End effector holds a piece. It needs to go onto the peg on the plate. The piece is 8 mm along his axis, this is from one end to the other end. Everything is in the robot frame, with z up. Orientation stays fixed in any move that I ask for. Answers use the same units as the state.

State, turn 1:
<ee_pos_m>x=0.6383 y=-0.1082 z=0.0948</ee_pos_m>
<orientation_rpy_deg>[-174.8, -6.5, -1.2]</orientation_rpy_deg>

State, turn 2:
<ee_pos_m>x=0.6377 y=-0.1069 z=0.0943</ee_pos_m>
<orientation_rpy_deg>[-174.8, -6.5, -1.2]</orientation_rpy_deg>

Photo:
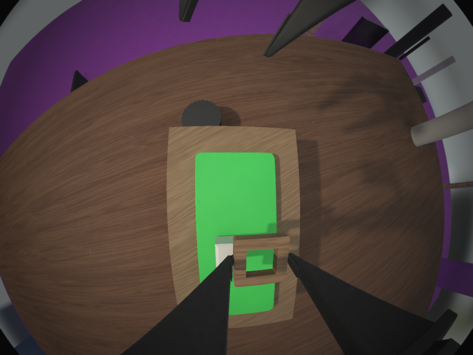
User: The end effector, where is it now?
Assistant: x=0.6377 y=-0.1069 z=0.0943

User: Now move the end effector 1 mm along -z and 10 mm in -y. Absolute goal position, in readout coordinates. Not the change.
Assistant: x=0.6377 y=-0.1169 z=0.0933
